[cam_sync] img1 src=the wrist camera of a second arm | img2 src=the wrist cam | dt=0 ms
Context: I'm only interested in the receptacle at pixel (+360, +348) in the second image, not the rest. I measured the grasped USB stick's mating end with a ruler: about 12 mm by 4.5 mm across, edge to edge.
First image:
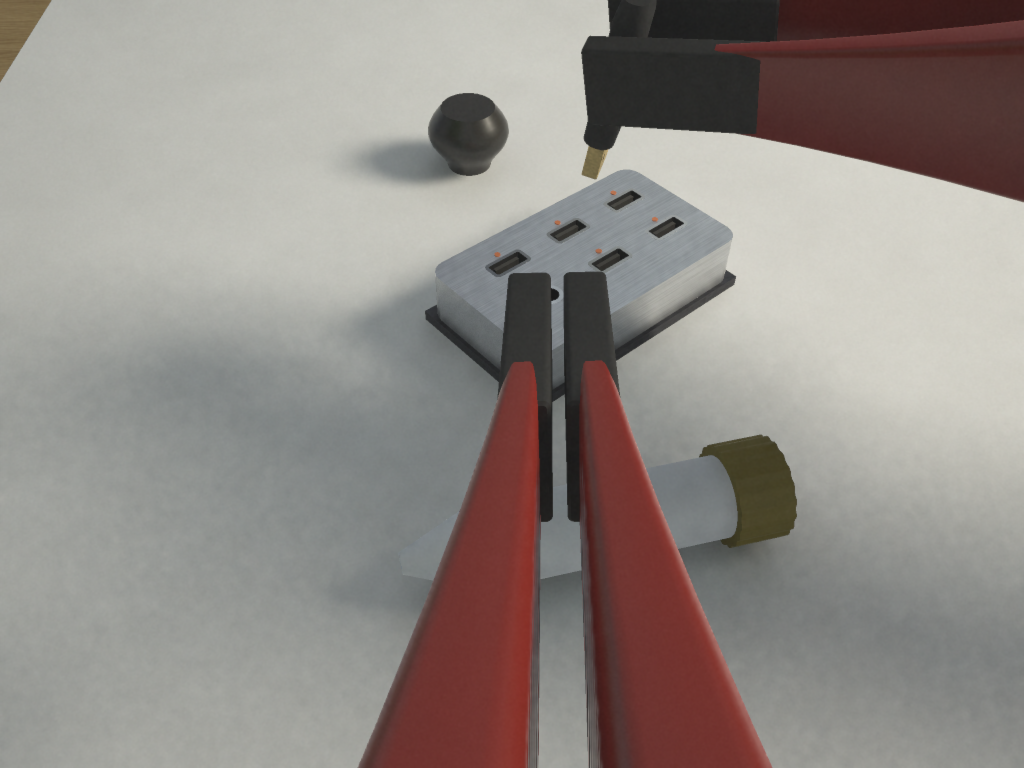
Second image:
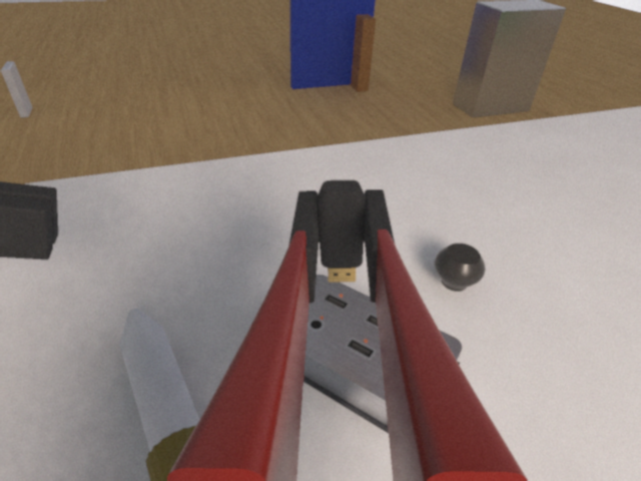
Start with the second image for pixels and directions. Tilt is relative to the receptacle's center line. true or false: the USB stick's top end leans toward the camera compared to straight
true

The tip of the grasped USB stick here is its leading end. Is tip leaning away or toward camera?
away

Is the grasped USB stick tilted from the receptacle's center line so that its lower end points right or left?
Right

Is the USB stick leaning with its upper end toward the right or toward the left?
Its upper end is leaning toward the left.

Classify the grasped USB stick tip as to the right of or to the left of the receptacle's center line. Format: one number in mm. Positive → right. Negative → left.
-12.5

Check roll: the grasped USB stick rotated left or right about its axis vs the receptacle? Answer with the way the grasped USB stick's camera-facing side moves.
Right

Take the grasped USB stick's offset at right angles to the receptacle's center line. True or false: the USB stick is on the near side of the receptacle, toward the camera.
False
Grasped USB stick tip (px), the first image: [594, 164]
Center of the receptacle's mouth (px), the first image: [610, 259]
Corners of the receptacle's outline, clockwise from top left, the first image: [590, 263], [618, 247], [629, 255], [601, 271]
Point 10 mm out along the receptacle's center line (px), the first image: [613, 234]
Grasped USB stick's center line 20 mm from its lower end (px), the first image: [609, 106]
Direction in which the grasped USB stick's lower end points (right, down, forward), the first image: [-0.14, 0.59, 0.80]
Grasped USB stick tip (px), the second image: [341, 278]
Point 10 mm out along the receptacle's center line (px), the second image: [362, 335]
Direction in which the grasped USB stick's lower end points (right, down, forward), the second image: [0.04, 0.67, 0.74]
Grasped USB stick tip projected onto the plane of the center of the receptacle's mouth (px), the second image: [336, 338]
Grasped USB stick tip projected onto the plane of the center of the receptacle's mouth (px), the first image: [584, 279]
